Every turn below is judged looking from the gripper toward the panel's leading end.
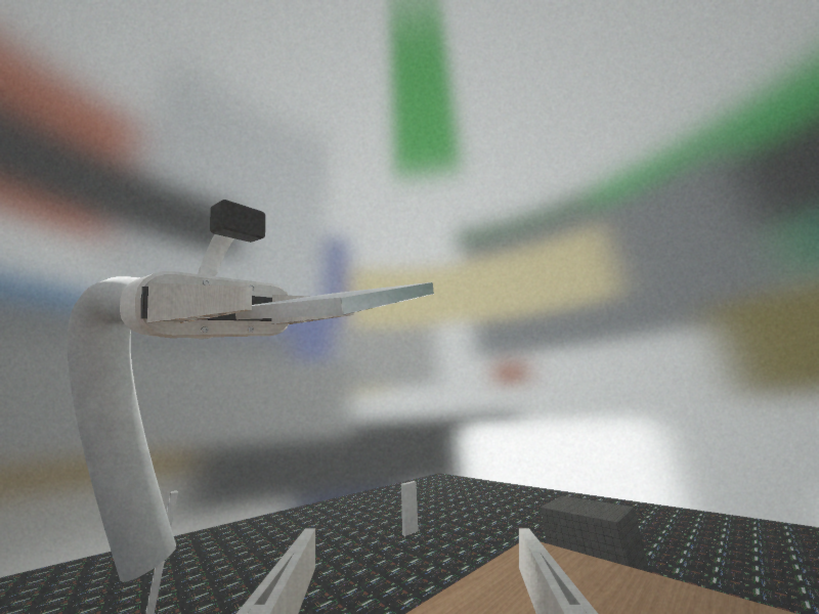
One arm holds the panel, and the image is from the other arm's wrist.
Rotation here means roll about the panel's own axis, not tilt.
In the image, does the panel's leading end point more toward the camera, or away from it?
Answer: Toward
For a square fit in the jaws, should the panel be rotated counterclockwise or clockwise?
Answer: Counterclockwise
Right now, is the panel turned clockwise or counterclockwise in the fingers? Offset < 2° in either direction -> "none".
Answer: Clockwise
